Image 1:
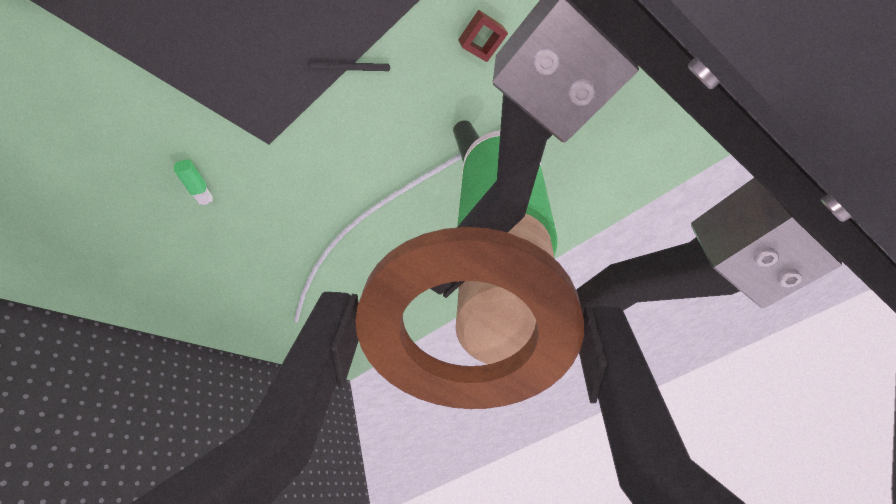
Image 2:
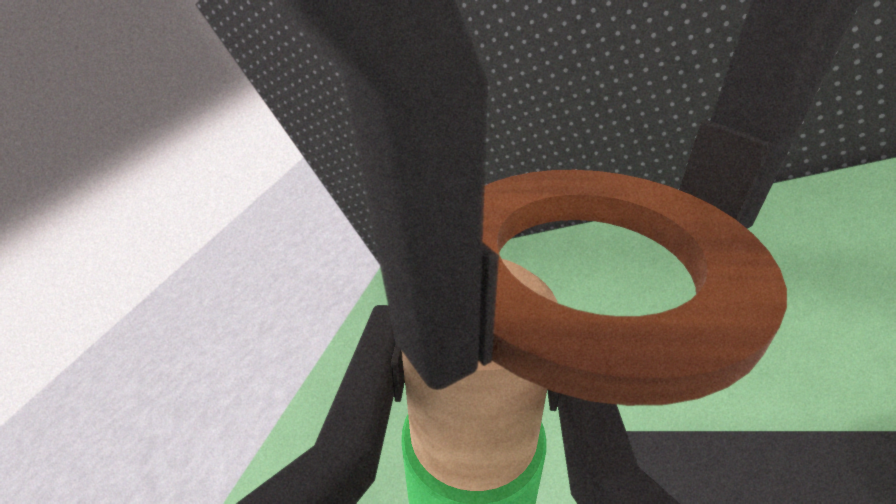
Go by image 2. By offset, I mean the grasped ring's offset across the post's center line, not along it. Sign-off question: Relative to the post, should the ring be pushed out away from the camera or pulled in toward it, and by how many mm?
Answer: Out away from the camera, 1.8 mm
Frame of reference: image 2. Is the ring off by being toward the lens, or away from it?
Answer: Toward the lens, 1.8 mm.
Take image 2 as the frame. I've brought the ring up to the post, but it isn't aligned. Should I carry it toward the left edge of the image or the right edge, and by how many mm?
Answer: The left edge, 15.5 mm
